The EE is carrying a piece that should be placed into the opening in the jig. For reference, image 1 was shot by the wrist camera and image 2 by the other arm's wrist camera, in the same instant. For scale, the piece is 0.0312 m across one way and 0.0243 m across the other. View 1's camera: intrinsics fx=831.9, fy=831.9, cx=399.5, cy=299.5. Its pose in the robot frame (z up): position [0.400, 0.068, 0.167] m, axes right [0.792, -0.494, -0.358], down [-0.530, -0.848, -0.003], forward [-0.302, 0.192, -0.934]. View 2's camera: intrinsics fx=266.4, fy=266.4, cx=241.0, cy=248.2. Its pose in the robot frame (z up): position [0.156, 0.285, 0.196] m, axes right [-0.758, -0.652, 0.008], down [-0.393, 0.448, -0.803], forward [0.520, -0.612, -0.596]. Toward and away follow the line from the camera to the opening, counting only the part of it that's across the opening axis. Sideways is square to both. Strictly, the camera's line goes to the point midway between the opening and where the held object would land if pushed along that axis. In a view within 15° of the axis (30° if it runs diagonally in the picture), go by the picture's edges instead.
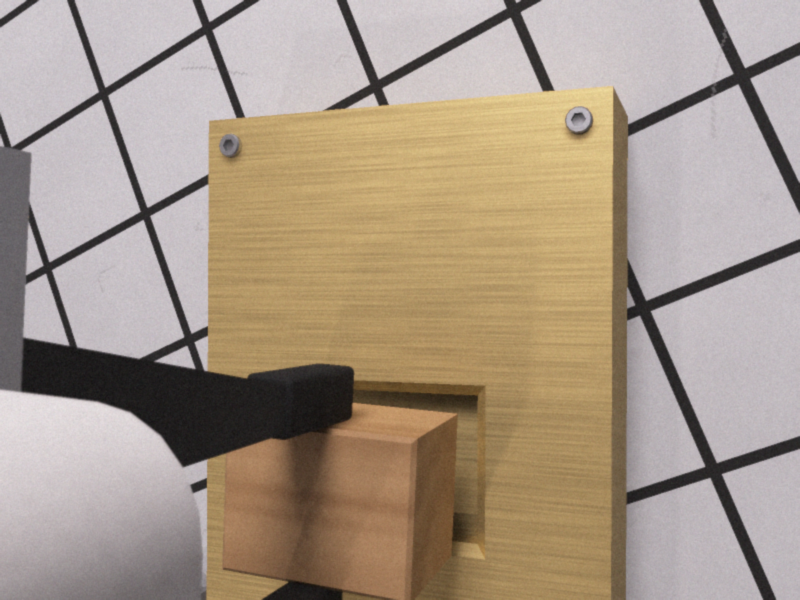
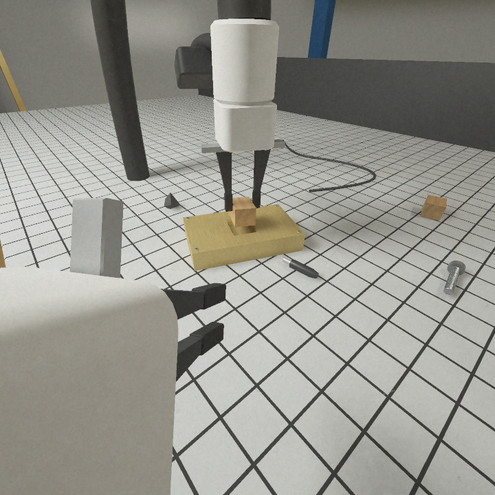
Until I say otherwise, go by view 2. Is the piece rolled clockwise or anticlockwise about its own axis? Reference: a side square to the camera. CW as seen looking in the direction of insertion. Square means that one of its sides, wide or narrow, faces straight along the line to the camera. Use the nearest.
anticlockwise
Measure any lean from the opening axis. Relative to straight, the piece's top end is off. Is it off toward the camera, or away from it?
away
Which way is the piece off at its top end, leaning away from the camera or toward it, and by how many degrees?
Away from the camera, 2°
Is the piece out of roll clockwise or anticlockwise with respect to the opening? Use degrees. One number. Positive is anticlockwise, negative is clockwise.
-3
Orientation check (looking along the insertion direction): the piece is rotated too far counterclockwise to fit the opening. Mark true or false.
False
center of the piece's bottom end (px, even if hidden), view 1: [370, 472]
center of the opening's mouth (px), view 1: [386, 464]
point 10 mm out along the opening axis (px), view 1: [365, 475]
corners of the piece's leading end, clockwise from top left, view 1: [296, 400], [454, 416], [448, 549], [291, 524]
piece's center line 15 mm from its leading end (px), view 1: [335, 494]
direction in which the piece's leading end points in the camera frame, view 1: [0.33, -0.03, 0.94]
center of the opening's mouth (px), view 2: [241, 225]
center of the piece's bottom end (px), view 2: [241, 220]
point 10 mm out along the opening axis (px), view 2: [241, 218]
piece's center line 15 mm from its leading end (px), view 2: [242, 208]
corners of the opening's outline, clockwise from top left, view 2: [227, 220], [247, 217], [256, 231], [235, 234]
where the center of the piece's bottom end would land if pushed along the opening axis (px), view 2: [241, 225]
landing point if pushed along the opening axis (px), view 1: [386, 464]
